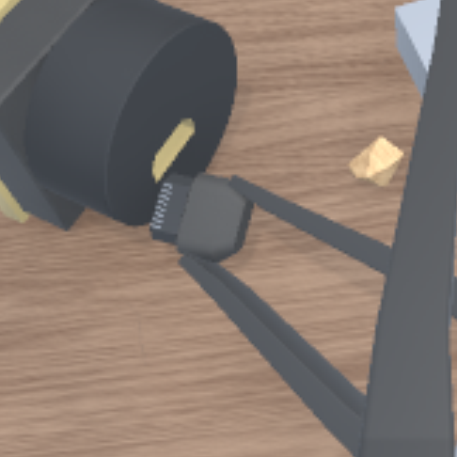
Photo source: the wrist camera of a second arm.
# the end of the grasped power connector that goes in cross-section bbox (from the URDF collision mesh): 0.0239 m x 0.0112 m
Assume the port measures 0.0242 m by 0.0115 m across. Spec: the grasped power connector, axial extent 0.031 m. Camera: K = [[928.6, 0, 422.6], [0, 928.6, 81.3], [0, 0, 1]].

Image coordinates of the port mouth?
(173, 146)
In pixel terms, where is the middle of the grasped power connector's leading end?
(162, 206)
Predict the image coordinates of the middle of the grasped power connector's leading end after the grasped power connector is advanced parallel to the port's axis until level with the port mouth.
(154, 202)
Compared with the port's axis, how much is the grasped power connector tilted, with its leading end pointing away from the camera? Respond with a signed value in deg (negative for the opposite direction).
-1.3
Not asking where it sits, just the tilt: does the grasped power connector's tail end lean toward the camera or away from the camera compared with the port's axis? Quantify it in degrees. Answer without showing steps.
Away, 1.3°
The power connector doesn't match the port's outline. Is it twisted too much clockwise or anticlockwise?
anticlockwise
